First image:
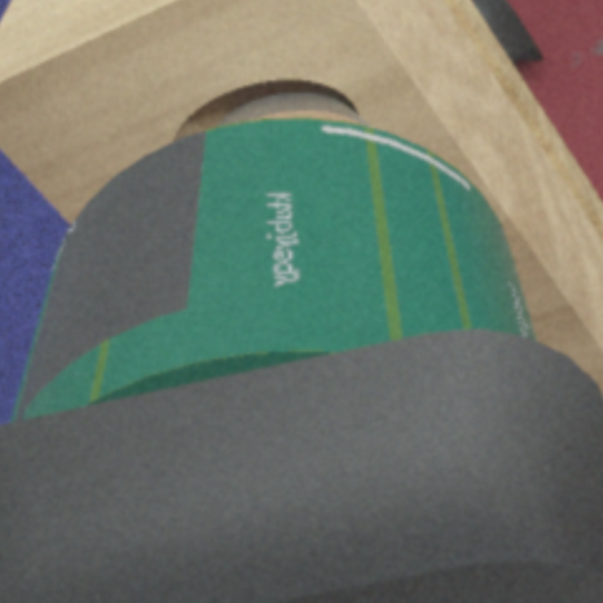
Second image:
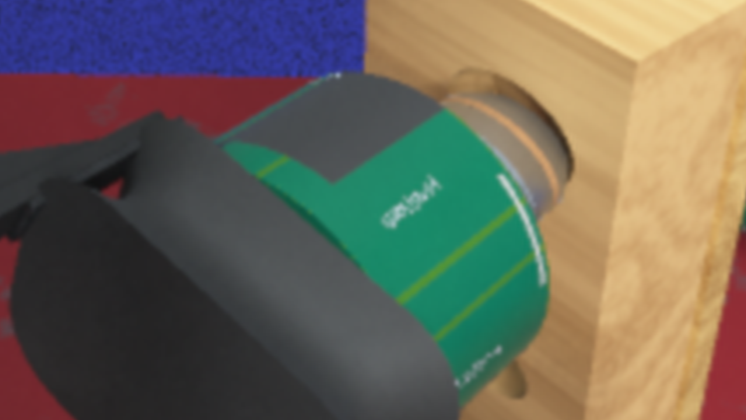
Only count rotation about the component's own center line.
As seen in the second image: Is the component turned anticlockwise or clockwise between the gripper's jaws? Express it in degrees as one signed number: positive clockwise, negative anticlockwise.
-15.3
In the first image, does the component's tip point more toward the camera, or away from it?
away
